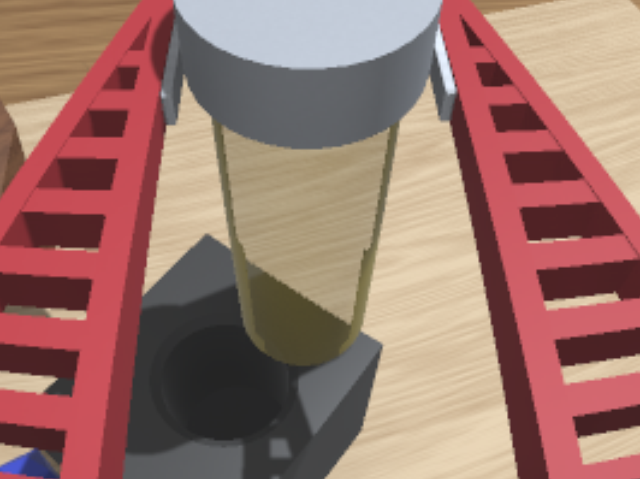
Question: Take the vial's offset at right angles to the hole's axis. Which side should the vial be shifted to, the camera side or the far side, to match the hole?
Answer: The camera side, 13.2 mm.
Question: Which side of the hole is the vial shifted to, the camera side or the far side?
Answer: The far side, 13.2 mm.
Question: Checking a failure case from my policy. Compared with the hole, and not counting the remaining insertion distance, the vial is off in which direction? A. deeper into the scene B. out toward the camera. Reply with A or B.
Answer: A
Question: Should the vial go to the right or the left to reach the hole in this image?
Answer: The left
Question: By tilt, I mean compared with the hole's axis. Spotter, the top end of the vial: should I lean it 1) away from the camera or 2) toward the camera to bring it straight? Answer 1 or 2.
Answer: 1
